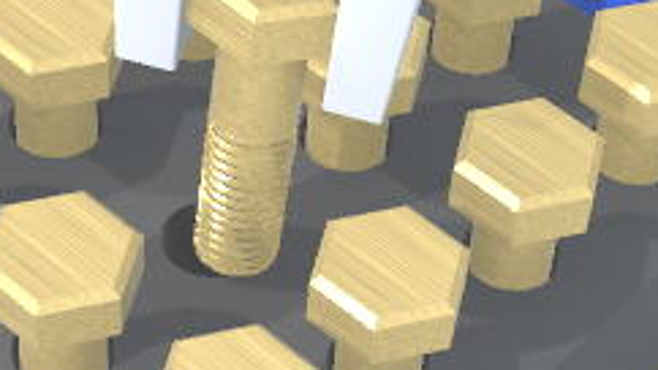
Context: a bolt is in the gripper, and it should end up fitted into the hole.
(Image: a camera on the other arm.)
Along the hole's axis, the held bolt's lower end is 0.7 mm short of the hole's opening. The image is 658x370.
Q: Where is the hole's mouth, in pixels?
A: [211, 238]
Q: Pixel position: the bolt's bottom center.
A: [235, 246]
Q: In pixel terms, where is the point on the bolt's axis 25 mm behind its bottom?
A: [263, 43]
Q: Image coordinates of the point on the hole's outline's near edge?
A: [209, 277]
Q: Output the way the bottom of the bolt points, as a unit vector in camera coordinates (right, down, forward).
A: [-0.12, 0.66, 0.74]
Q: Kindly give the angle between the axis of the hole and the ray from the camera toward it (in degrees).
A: 41.1°
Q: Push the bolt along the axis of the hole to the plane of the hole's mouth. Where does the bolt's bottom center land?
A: [235, 251]
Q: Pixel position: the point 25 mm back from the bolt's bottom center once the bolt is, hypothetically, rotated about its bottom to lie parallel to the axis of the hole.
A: [246, 50]
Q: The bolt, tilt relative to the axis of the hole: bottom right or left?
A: left
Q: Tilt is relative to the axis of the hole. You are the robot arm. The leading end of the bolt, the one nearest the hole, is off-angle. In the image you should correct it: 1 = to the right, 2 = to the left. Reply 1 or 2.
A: 1
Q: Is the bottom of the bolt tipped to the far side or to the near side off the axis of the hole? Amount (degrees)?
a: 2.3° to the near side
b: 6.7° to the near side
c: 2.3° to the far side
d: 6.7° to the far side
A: a
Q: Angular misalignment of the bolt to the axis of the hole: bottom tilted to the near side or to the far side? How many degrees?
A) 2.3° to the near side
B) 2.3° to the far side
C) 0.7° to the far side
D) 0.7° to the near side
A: A
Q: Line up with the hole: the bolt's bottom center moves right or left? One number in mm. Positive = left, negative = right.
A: +2.3
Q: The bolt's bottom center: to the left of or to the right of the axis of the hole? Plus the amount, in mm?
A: right, 2.3 mm
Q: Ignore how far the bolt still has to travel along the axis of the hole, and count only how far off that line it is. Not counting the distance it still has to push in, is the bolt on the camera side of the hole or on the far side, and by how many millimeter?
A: On the camera side, 1.5 mm.
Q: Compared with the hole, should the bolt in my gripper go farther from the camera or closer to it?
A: It should go farther from the camera.
